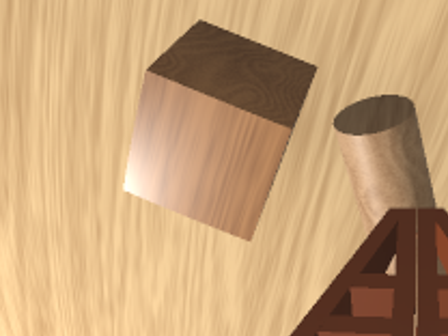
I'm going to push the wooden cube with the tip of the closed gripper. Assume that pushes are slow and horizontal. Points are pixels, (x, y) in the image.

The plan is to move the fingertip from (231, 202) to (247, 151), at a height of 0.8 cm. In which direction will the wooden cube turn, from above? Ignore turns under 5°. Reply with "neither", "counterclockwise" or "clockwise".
counterclockwise
